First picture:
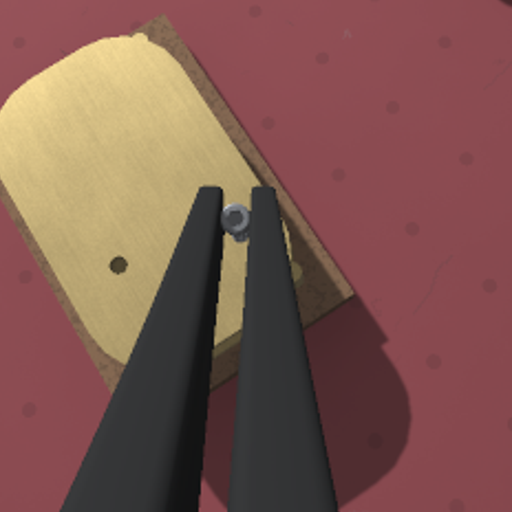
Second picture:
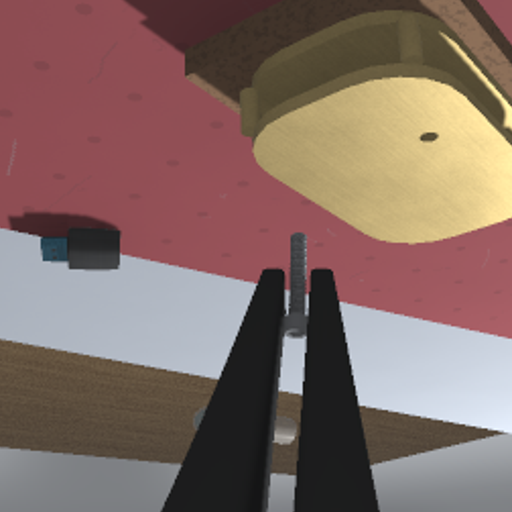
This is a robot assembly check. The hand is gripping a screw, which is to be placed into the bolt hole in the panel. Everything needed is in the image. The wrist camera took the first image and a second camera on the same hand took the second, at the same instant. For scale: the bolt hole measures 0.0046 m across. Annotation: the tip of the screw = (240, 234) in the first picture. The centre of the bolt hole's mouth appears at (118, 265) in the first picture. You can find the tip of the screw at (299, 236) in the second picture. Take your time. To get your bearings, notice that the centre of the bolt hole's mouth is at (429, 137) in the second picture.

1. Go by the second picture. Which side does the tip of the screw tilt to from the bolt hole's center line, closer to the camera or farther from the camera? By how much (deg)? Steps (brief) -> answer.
If it were straight, the screw would be seen about 65° from end-on
It's seen about 61° from end-on
Its rear end leans 65 - 61 = 4° closer to the camera, so its tip points farther from the camera
Final answer: 4° farther
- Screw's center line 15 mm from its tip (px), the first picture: (237, 225)
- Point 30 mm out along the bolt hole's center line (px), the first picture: (87, 240)
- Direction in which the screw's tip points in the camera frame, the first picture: [0.00, 0.23, 0.97]
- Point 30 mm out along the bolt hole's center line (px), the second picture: (444, 248)
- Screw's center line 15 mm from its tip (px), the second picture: (297, 293)
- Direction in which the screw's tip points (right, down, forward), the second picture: [0.00, -0.87, 0.49]
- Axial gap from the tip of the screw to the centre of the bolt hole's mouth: 23.6 mm
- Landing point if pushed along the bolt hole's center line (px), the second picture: (294, 149)
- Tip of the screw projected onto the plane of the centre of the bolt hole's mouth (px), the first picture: (250, 254)

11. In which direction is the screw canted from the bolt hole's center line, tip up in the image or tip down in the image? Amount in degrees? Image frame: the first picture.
5° up
